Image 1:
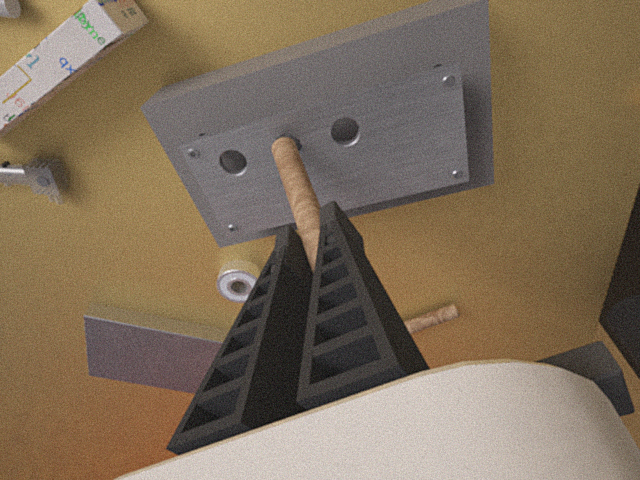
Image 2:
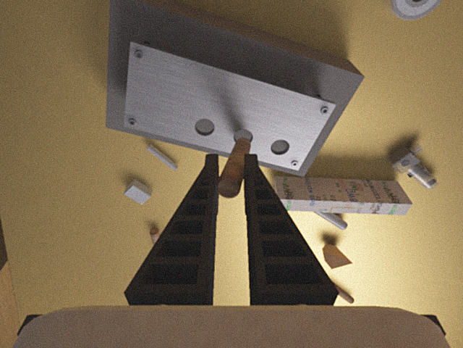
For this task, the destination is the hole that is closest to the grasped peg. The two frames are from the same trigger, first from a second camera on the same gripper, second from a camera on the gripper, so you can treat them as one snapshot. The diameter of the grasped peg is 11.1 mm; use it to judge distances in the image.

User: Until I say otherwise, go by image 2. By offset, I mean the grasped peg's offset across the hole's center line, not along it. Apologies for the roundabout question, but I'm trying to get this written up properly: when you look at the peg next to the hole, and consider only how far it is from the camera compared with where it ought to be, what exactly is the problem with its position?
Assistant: It's too far from the camera

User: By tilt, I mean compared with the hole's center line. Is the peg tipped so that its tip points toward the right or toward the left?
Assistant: Its tip points toward the right.

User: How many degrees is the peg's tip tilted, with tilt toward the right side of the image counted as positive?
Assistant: 6°

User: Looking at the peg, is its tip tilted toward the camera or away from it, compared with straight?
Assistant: away

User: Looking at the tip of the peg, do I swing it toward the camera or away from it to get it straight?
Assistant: Toward
